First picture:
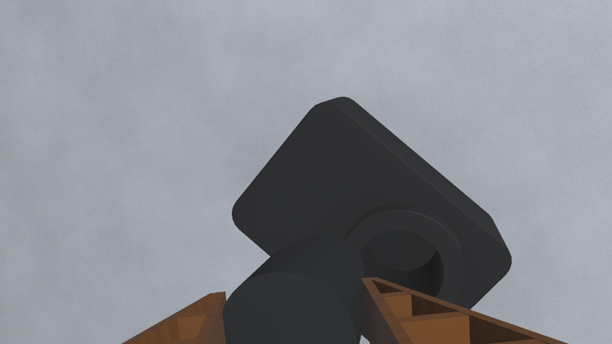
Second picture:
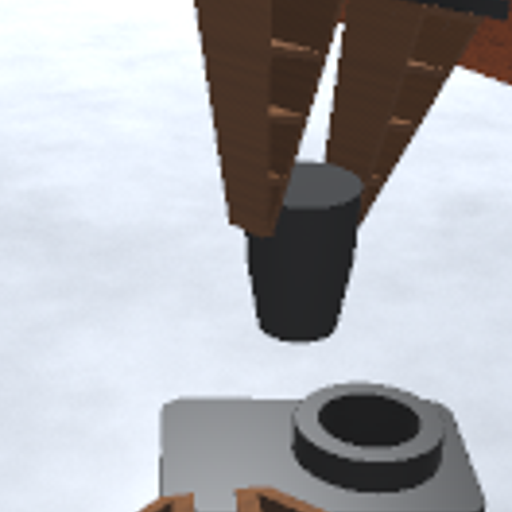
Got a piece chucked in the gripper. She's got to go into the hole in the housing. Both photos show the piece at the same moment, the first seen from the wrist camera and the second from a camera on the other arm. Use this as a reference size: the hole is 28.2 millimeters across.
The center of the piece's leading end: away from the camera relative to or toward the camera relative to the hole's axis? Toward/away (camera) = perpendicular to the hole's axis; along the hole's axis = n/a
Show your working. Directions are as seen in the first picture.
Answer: The first picture: leading end at (325, 269), hole at (399, 271)
The second picture: leading end at (297, 322), hole at (369, 419)
Let g be the gap along the axis, d the offset away from the first picture's camera, and s the offset to the right in the first picture
s ≈ -21.1 mm
In the first picture it looks 1.7 mm out along the axis: 0.35 g + 0.92 d + 0.15 s = 1.7
In the second picture it looks 23.0 mm out along the axis: 0.86 g - 0.41 d + 0.31 s = 23.0
Solving: g = 31.2 mm, d = -6.6 mm
=> Toward
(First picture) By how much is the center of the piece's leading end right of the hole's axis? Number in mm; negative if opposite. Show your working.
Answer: Leading end at (325, 269), hole at (399, 271)
Gap along the axis ≈ 31.4 mm
Pushed straight in, it lands at (341, 236)
Its miss has a component of 65.2 px left
Scale that way ≈ 3.1 px/mm
Offset = 65.2 / 3.1 = 21.0 mm
=> -21.0
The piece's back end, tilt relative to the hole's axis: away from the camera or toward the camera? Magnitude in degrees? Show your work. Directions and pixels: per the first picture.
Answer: Leading end at (325, 269)
30 mm back along its center line: (298, 319)
If it were straight, that would be at (304, 317)
The difference has a component of 3.6 px away from the camera
At about 4.19 px/mm, that's 3.6 / 4.19 = 0.9 mm
Its back end leans asin(0.9 / 30) = 2° that way, so its leading end points toward the camera
=> 2° away
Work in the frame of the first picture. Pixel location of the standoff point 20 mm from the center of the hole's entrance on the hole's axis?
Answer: (397, 296)
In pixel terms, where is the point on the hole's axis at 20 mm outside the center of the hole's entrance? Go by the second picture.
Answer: (374, 355)
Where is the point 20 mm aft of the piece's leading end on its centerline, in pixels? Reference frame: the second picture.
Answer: (300, 253)
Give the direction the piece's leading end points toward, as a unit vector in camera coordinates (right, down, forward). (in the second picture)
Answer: [-0.02, 0.90, 0.43]
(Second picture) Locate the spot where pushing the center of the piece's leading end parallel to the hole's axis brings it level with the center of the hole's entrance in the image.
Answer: (291, 426)
